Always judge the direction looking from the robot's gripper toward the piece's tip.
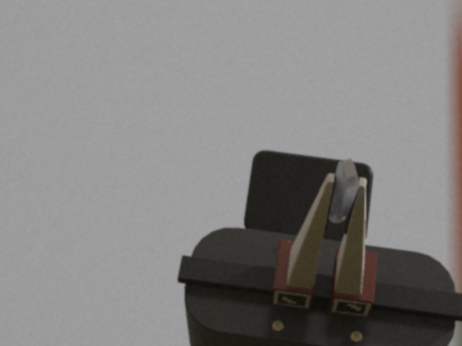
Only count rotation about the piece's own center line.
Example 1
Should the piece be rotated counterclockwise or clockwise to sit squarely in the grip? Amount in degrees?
Counterclockwise, 24°
